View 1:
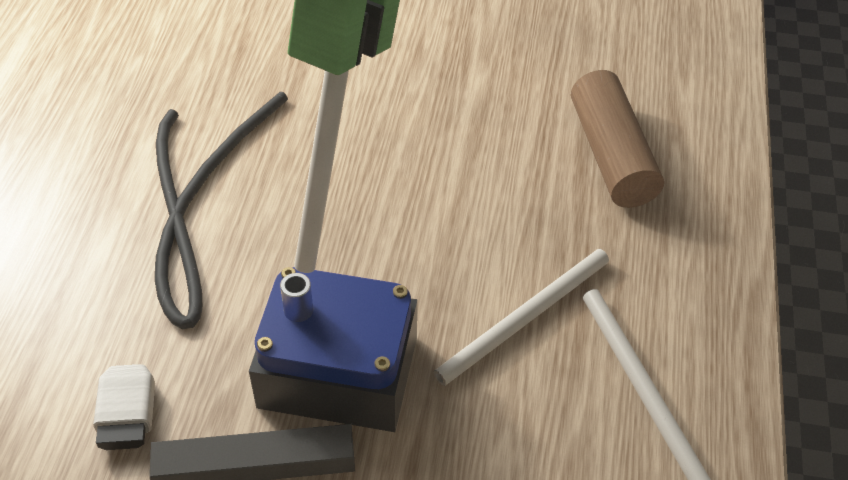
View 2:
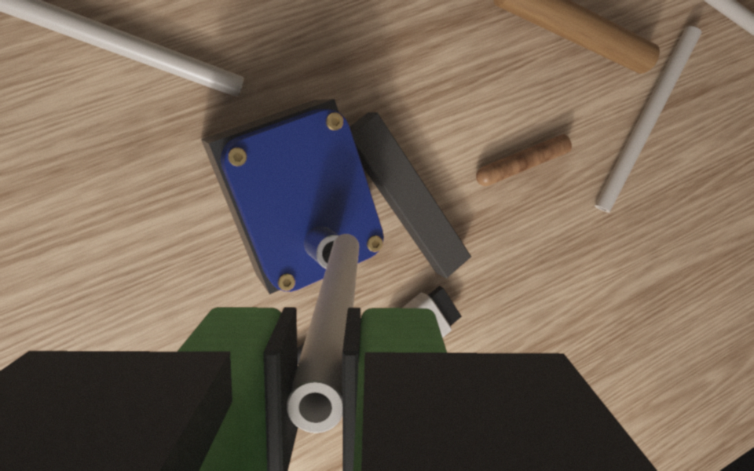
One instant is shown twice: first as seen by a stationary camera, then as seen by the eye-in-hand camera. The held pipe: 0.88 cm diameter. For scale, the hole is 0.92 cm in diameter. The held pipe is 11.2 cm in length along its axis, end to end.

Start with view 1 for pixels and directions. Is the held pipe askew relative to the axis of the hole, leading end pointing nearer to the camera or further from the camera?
Nearer
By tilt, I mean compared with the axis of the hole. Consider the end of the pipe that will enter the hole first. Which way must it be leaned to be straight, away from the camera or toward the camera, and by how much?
Away from the camera, 16°
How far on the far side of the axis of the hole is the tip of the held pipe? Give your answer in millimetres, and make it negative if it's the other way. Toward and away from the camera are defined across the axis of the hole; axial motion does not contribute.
-3
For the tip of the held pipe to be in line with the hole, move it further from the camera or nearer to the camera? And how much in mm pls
3 mm further
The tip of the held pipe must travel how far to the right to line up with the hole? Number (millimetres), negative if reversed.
-5
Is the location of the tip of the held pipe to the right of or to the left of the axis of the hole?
Right
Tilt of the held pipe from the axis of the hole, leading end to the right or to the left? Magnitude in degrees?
13° left
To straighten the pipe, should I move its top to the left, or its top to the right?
Top to the left
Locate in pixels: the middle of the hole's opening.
(295, 284)
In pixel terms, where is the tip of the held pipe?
(304, 266)
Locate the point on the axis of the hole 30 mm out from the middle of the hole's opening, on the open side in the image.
(289, 240)
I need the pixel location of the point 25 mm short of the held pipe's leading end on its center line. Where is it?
(312, 216)
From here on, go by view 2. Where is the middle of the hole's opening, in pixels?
(334, 252)
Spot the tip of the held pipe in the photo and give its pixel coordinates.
(346, 246)
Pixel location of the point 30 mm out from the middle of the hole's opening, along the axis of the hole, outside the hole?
(361, 273)
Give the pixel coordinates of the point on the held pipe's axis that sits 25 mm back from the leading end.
(342, 265)
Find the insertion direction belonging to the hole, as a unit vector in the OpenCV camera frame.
[-0.36, -0.20, 0.91]
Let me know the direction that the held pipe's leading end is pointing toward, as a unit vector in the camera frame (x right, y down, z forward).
[-0.01, -0.20, 0.98]
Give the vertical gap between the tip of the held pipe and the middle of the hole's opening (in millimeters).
16
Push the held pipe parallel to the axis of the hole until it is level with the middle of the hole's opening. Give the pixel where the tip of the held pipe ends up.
(332, 237)
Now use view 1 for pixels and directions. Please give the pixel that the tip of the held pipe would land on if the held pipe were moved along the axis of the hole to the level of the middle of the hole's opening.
(307, 289)
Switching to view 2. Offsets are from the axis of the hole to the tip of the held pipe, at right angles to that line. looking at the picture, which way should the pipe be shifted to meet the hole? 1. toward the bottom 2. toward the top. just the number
1
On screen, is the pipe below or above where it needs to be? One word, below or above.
above
